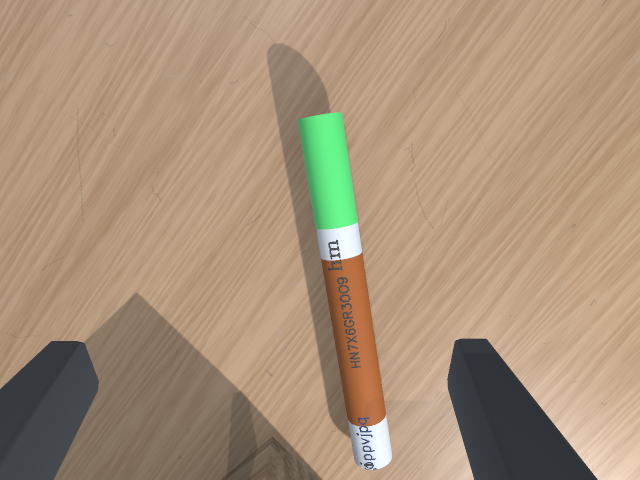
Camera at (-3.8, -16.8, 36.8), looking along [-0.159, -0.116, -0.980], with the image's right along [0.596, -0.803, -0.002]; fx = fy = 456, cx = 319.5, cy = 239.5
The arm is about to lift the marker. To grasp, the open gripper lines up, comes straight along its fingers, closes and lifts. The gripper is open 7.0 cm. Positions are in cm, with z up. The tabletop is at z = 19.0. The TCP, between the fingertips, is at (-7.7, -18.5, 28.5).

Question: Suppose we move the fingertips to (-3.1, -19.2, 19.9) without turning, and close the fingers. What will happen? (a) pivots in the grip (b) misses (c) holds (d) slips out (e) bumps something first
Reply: c

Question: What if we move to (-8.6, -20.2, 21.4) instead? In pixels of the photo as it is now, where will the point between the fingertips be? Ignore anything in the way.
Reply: (316, 314)

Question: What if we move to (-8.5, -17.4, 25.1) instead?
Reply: (235, 305)

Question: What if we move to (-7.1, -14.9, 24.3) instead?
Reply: (192, 204)

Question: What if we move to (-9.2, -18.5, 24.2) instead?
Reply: (255, 334)

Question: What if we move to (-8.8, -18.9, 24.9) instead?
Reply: (273, 340)

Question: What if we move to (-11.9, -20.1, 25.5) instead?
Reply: (242, 455)

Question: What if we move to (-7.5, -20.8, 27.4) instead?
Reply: (364, 392)
